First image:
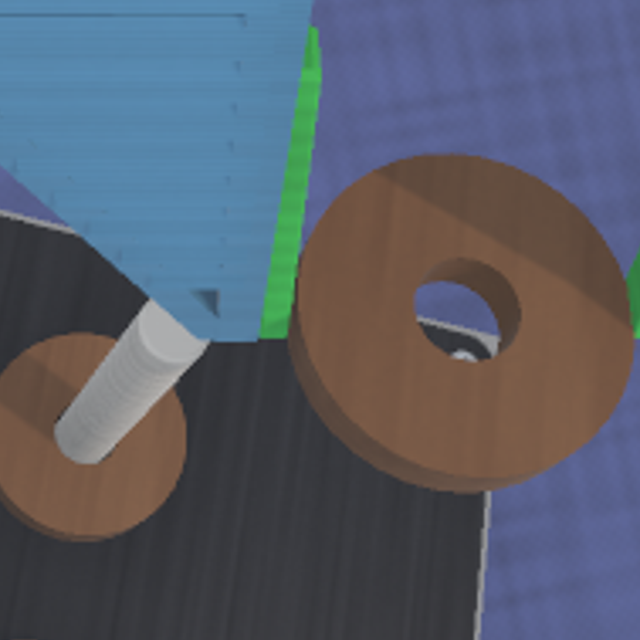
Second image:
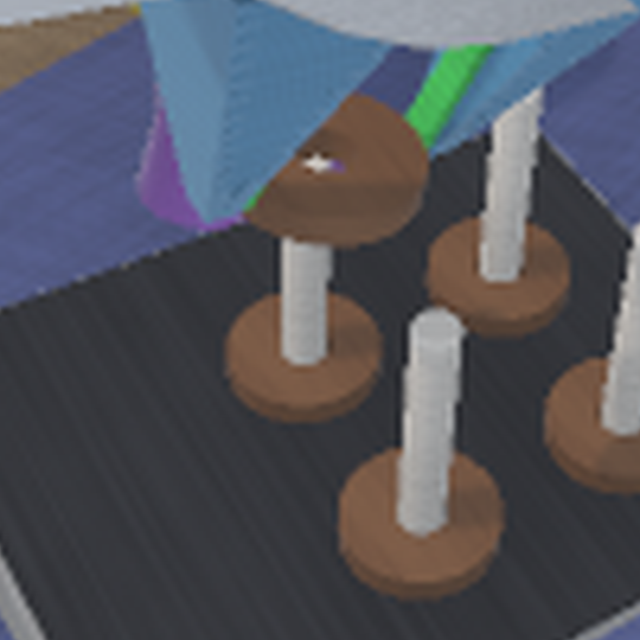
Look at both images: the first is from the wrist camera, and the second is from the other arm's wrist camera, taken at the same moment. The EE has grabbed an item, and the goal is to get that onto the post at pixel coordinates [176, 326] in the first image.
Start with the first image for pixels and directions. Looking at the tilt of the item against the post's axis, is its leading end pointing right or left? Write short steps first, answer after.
Leading end at (447, 330)
10 mm back along its center line: (492, 282)
If it were straight, that would be at (510, 286)
The difference has a component of 17.1 px left
At about 13.39 px/mm, that's 17.1 / 13.39 = 1.3 mm
Its rear end leans asin(1.3 / 10) = 7° that way, so its leading end points right
=> right
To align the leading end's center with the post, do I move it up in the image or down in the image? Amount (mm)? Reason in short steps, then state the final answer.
Leading end at (447, 330), post at (176, 326)
Gap along the axis ≈ 29.1 mm
Pushed straight on, it lands at (315, 423)
Its miss has a component of 88.3 px down in the image
Scale that way ≈ 10.27 px/mm
Offset = 88.3 / 10.27 = 8.6 mm
=> up, 8.6 mm
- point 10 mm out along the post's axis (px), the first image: (205, 291)
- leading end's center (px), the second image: (321, 179)
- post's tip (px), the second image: (437, 326)
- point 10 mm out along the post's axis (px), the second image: (441, 276)
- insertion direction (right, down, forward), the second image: [-0.13, 0.74, 0.66]
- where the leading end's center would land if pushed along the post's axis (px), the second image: (318, 336)
